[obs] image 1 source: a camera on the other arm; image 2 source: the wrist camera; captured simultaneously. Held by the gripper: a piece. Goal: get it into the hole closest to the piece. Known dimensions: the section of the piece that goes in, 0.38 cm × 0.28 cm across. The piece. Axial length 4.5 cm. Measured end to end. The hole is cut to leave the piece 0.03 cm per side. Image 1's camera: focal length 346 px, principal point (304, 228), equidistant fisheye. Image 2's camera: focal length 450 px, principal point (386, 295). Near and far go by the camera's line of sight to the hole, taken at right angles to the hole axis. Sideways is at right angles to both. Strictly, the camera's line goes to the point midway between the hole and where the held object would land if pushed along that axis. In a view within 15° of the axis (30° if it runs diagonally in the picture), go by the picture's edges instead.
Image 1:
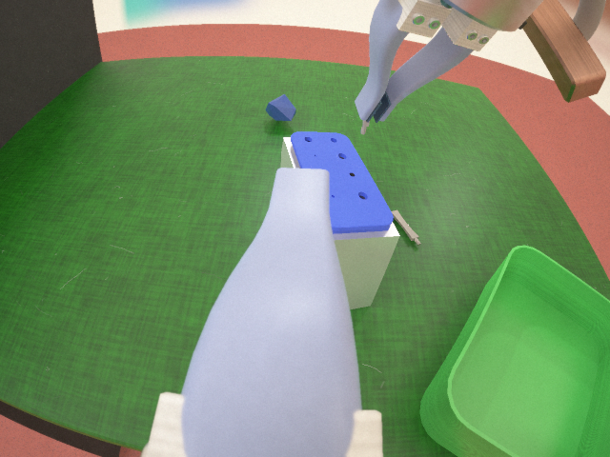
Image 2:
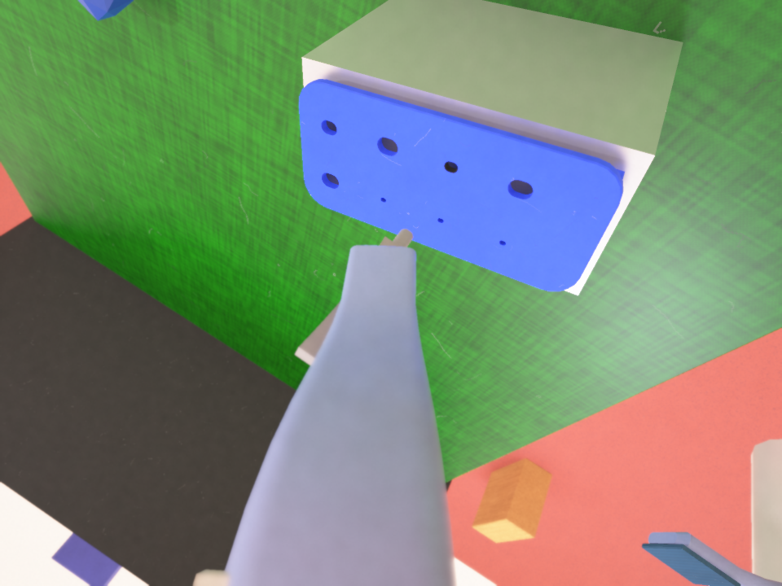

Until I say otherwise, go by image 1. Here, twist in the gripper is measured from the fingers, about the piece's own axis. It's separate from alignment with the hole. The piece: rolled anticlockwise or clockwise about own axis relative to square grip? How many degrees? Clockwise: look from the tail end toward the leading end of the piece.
25° clockwise
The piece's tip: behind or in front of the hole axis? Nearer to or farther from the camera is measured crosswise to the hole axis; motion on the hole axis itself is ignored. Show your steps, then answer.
Image 1: leading end at (362, 133), hole at (352, 174)
Image 2: leading end at (407, 233), hole at (451, 167)
Let g be the gap along the axis, d the offset away from image 1's camera, and s the offset to the right in image 1
s ≈ -1.2 mm
In image 1 it looks 26.2 mm out along the axis: 0.83 g + 0.56 d = 26.2
In image 2 it looks 2.4 mm across the axis (right is positive): -1.0 d + 0.04 s = 2.4
Solving: g = 33.2 mm, d = -2.4 mm
Final answer: In front
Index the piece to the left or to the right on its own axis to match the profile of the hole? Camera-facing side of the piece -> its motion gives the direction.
Right
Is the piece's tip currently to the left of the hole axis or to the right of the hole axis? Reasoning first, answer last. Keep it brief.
Leading end at (362, 133), hole at (352, 174)
Gap along the axis ≈ 33.2 mm
Pushed straight in, it lands at (349, 176)
Its miss has a component of 1.8 px to the left
Scale that way ≈ 1.51 px/mm
Offset = 1.8 / 1.51 = 1.2 mm
Final answer: Left
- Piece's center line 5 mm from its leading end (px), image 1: (364, 126)
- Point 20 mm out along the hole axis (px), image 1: (359, 149)
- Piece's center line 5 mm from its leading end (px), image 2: (399, 244)
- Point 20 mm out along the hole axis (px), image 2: (424, 199)
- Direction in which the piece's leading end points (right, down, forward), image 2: [0.43, -0.64, 0.63]
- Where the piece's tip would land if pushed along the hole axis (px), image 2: (454, 175)
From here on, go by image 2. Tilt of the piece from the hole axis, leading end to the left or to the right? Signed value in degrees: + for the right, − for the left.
-2
